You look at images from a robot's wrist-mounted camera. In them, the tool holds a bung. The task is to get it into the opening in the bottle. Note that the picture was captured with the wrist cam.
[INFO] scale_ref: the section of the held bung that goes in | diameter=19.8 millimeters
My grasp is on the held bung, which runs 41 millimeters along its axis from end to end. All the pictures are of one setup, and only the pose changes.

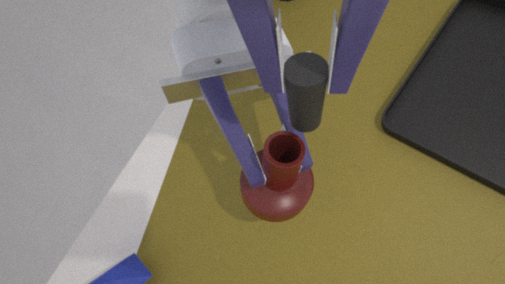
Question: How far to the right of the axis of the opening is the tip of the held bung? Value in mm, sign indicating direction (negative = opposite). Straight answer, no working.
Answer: +7.3
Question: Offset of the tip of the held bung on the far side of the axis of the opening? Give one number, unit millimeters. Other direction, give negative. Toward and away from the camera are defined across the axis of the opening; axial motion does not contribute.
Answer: +15.6
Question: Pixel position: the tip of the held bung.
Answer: (305, 119)
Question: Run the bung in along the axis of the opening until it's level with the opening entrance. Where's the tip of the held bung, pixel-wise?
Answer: (301, 130)
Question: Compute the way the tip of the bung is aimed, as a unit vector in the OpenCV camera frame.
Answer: [0.01, 0.45, 0.89]

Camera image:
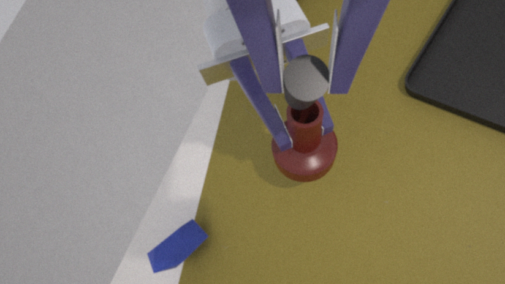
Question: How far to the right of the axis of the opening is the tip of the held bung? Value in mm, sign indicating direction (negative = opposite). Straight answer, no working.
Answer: -3.3
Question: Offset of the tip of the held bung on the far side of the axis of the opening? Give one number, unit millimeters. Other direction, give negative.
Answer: -3.2
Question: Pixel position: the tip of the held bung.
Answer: (299, 94)
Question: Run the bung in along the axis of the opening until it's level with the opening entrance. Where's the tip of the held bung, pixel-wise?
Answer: (300, 115)
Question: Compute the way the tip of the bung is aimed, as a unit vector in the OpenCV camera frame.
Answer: [-0.08, -0.03, 1.00]
